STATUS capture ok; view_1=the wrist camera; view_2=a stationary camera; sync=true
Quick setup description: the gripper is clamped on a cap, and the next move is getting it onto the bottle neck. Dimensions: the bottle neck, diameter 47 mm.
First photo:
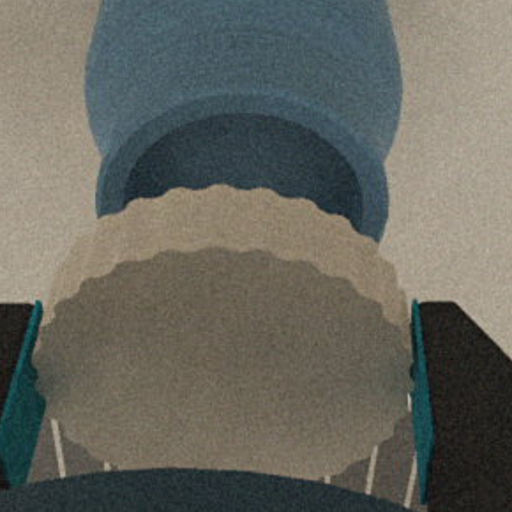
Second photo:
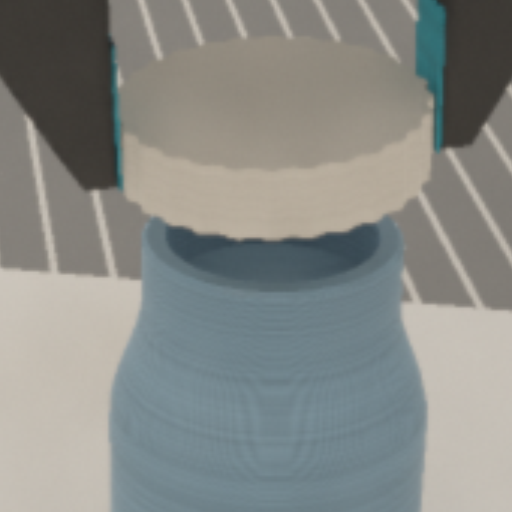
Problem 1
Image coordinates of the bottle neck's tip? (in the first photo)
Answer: [244, 215]

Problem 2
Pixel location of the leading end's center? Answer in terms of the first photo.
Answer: [231, 323]

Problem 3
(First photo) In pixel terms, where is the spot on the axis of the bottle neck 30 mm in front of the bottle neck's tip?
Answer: [242, 351]

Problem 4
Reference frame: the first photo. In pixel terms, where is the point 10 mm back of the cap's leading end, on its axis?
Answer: [226, 374]

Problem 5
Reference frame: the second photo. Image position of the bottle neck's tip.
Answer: [272, 233]

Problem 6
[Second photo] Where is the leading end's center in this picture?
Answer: [272, 165]

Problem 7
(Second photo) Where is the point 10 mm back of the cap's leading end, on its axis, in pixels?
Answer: [272, 111]

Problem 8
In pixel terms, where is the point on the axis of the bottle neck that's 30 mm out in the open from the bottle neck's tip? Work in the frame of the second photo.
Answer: [277, 75]

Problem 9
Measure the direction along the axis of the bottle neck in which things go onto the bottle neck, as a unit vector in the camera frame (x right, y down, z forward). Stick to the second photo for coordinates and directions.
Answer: [0.00, 0.86, 0.51]

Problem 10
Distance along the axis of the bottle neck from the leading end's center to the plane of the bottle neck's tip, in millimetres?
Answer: 16.8 mm

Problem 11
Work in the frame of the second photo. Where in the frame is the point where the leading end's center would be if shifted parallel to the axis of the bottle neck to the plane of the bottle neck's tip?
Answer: [270, 253]

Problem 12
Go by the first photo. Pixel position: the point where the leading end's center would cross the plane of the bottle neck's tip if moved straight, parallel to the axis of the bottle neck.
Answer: [232, 251]

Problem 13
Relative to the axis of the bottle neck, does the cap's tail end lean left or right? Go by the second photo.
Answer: Left

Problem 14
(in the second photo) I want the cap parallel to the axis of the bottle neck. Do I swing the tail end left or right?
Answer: Right

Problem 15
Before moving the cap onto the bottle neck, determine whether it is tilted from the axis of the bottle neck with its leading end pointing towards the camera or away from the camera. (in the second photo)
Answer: Away

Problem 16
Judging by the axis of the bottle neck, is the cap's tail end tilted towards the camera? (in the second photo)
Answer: Yes

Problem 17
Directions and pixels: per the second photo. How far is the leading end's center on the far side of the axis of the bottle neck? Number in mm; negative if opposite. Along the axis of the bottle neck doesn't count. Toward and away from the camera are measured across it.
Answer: -7.9

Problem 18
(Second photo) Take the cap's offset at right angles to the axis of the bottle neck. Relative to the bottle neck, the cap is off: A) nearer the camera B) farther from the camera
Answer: A

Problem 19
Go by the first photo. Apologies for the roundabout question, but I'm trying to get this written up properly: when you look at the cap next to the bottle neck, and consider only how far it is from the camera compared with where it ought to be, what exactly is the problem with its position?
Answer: It's too far from the camera

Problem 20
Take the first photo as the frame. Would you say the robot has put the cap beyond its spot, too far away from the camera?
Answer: Yes
